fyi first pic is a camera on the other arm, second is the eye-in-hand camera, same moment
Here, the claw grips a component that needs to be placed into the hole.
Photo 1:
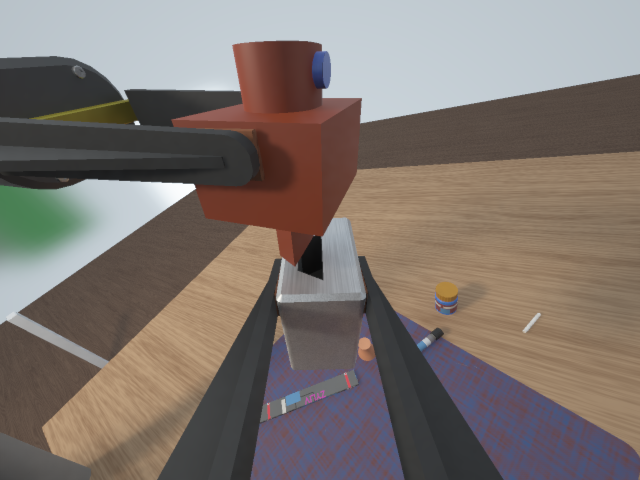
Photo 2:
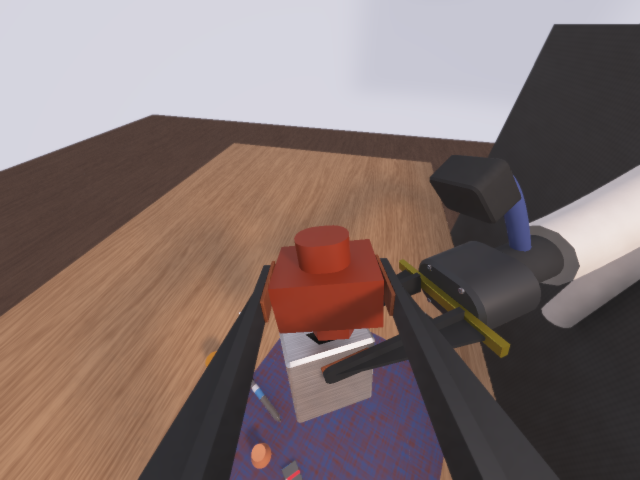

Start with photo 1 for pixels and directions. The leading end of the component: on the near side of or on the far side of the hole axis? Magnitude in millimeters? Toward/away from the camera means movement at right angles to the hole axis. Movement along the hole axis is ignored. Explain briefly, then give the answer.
Photo 1: tip at (298, 246), hole at (310, 254)
Photo 2: tip at (333, 334), hole at (331, 334)
Let g be the gap along the axis, d the offset away from photo 1's camera, and s the offset to the right in photo 1
s ≈ -6.0 mm
In photo 1 it looks 4.7 mm out along the axis: 0.75 g + 0.66 d + 0.02 s = 4.7
In photo 2 it looks 1.6 mm across the axis (right is positive): -0.93 d - 0.37 s = 1.6
Solving: g = 5.8 mm, d = 0.7 mm
Final answer: 0.7 mm to the far side
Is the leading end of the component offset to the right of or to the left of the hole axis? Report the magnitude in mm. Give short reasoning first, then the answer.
Tip at (298, 246), hole at (310, 254)
Gap along the axis ≈ 5.8 mm
Pushed straight in, it lands at (298, 254)
Its miss has a component of 11.5 px left
Scale that way ≈ 1.94 px/mm
Offset = 11.5 / 1.94 = 5.9 mm
Final answer: 5.9 mm left
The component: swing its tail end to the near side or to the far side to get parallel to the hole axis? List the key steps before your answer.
Tip at (298, 246)
50 mm back along its center line: (287, 139)
If it were straight, that would be at (287, 140)
The difference has a component of 2.1 px to the far side
At about 0.78 px/mm, that's 2.1 / 0.78 = 2.7 mm
Its tail end leans asin(2.7 / 50) = 3° that way, so its tip points to the near side
Final answer: near side
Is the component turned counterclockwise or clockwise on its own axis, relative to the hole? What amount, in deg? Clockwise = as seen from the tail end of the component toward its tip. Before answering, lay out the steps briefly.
Across its tip, its midline runs from (289, 244) to (306, 247)
Matched to the hole, that would run from (288, 246) to (307, 245)
So it's rolled about 19° clockwise
Final answer: 19° clockwise
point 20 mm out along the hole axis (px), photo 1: (308, 222)
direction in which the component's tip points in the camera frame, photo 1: [0.03, 0.80, 0.60]
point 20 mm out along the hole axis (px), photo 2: (330, 313)
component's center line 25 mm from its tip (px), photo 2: (330, 307)
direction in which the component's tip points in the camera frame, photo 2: [0.12, 0.87, 0.48]
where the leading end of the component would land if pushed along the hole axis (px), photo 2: (334, 340)
